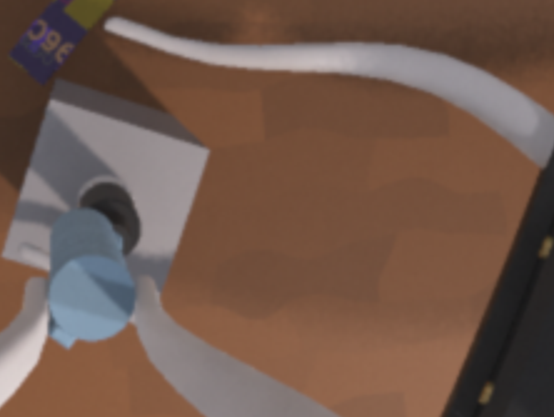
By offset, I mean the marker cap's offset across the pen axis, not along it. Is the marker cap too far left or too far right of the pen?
left
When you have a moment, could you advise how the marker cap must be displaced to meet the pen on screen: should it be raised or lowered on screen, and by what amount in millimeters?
Lowered, 4.7 mm
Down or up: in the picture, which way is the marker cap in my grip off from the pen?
up
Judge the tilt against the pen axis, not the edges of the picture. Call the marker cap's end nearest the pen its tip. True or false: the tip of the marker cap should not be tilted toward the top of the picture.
False
